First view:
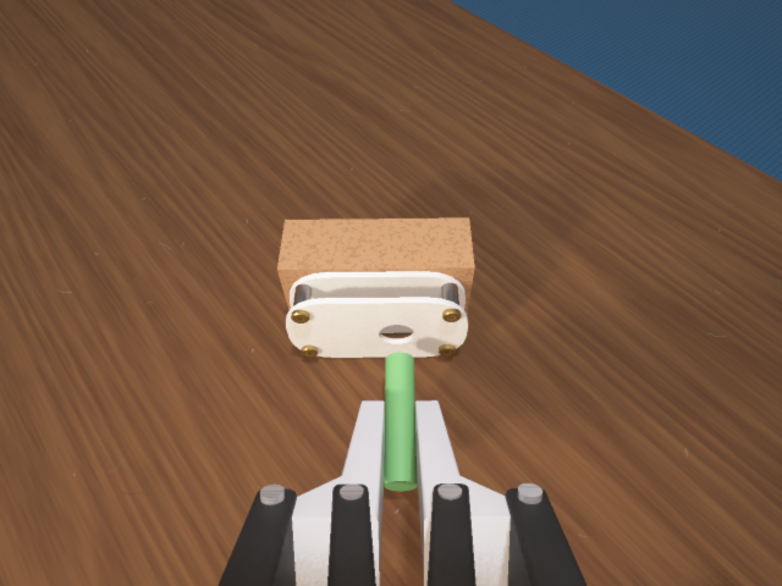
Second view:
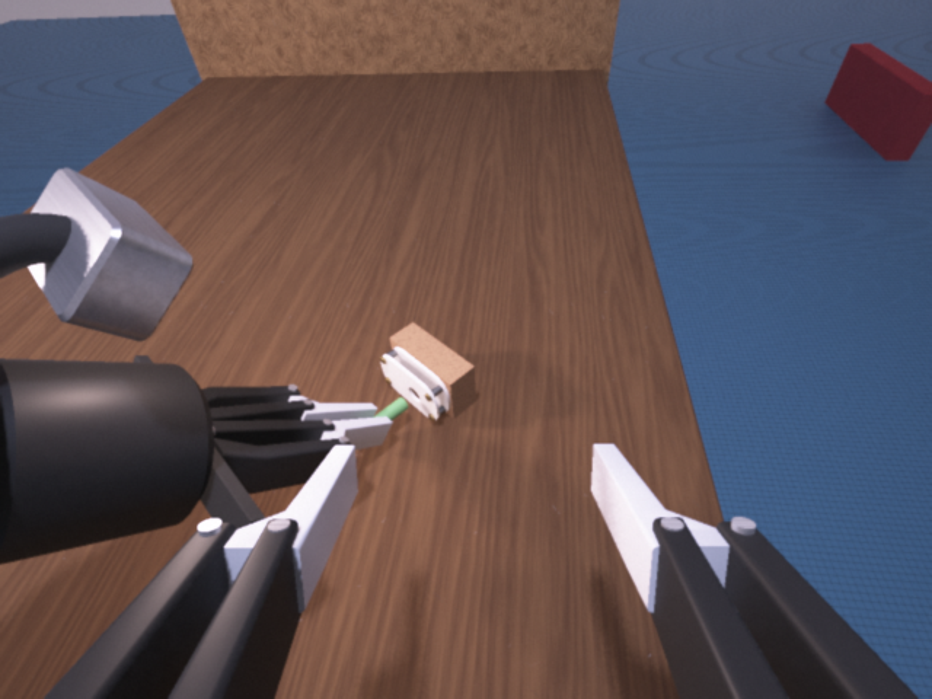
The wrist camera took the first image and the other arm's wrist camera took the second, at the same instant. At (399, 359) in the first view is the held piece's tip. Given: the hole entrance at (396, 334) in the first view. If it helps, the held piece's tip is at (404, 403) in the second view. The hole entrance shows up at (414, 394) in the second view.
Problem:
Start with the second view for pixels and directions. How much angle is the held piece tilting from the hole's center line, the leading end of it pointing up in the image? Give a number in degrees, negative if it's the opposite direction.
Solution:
0
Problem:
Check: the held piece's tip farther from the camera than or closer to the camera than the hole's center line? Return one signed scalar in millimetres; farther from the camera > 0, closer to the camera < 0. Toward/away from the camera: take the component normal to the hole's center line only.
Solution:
-1
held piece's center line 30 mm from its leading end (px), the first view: (400, 458)
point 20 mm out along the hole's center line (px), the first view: (397, 393)
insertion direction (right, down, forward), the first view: [0.00, -0.81, 0.59]
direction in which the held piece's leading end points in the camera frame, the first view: [0.00, -0.81, 0.59]
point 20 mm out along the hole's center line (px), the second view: (389, 413)
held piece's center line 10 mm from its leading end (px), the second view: (391, 412)
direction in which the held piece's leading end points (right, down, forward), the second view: [0.72, -0.52, 0.46]
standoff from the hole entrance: 9 mm
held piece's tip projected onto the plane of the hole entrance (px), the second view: (415, 394)
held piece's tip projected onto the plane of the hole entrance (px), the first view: (399, 334)
